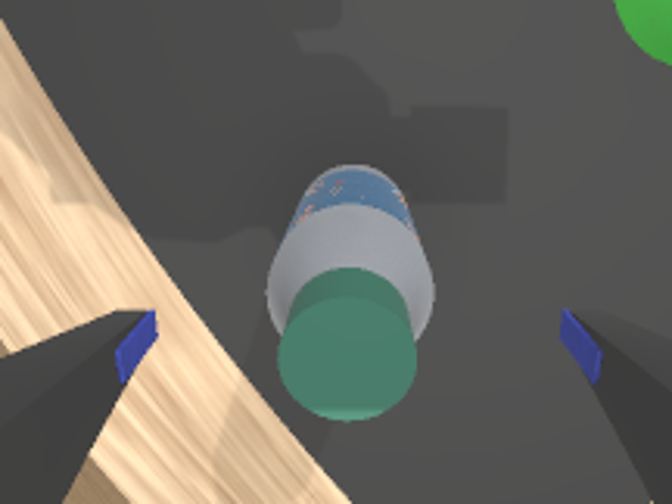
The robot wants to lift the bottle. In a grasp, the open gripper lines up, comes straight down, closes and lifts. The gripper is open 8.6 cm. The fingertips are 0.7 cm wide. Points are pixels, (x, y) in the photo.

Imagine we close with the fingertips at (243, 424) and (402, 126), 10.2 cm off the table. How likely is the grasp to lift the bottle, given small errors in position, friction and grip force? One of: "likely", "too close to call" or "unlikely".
too close to call
